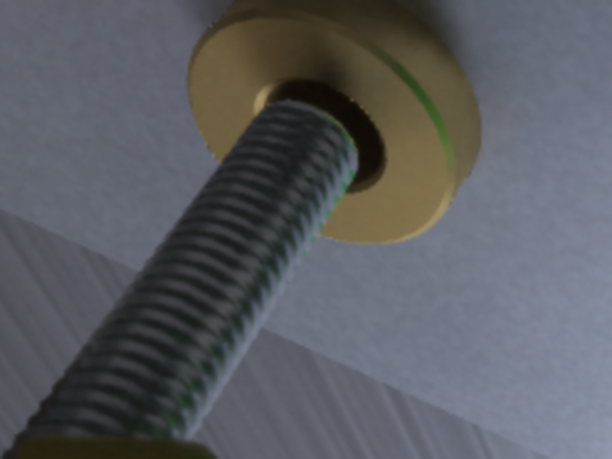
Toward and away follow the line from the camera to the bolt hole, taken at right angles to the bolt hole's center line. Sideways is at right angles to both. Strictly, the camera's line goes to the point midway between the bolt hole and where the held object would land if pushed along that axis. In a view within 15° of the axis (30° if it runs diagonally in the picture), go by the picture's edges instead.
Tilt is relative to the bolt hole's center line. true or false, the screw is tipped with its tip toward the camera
false
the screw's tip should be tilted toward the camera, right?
yes
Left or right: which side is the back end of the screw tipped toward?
Right
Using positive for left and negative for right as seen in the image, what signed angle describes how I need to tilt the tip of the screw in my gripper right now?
-2°
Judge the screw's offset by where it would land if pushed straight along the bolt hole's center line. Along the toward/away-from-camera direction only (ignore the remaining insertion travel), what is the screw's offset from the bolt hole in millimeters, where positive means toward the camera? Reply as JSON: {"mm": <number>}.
{"mm": 1}
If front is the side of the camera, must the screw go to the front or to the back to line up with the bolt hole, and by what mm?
To the back, 1 mm.
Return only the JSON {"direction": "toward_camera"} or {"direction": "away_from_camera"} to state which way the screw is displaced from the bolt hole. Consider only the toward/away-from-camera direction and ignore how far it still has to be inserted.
{"direction": "toward_camera"}
